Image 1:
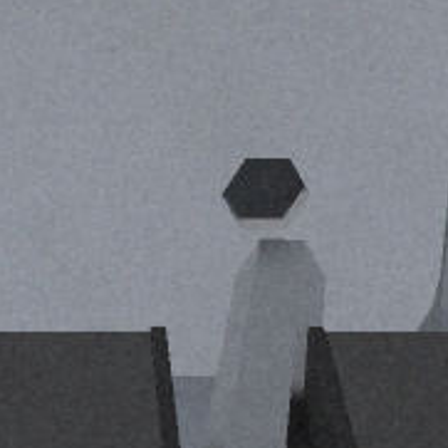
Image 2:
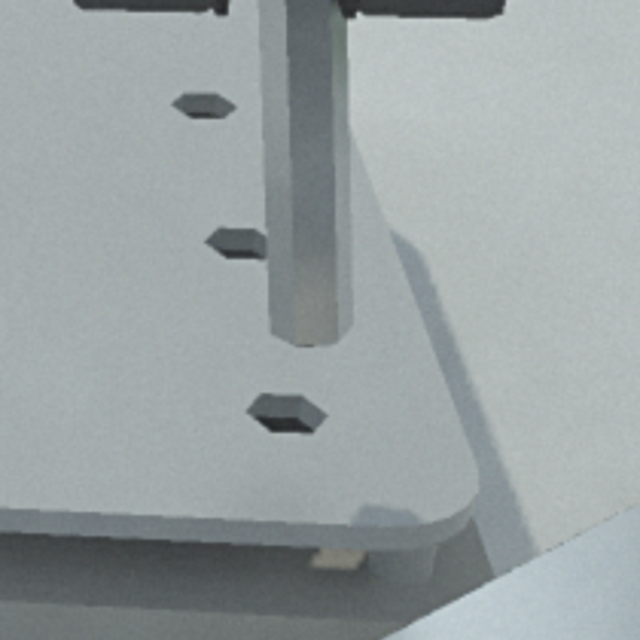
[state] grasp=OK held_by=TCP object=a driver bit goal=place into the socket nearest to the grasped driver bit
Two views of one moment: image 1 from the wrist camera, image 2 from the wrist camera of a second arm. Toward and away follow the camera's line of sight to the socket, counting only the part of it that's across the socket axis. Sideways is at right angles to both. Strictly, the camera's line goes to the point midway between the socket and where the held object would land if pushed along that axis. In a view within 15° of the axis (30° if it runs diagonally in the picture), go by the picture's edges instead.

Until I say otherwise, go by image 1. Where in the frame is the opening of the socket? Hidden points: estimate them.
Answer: [265, 195]
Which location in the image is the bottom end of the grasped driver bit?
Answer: [280, 274]
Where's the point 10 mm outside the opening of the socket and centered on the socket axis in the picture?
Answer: [279, 247]
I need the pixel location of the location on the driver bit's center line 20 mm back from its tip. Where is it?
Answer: [269, 366]
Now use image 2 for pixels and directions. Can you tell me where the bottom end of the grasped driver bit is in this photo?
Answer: [311, 333]
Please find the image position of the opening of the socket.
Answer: [286, 413]
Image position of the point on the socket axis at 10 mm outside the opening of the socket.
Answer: [304, 312]
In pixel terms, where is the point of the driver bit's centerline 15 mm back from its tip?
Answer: [306, 163]
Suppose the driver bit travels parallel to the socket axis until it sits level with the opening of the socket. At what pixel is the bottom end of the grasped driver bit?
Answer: [294, 429]
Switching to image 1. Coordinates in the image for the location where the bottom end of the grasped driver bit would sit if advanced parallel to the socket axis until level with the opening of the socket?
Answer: [268, 224]
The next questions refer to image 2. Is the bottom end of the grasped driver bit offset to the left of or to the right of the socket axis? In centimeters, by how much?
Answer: Right, 0.1 cm
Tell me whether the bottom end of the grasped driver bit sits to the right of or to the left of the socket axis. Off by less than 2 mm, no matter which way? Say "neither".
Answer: neither
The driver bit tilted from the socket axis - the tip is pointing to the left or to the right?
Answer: Right
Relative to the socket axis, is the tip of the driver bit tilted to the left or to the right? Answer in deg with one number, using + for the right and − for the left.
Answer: 10
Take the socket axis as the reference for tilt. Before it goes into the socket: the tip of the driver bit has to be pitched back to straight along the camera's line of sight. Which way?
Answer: Away from the lens
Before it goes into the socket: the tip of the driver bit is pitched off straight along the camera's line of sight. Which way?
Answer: Toward the lens
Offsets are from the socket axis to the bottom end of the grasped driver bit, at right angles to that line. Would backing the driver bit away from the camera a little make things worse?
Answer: No
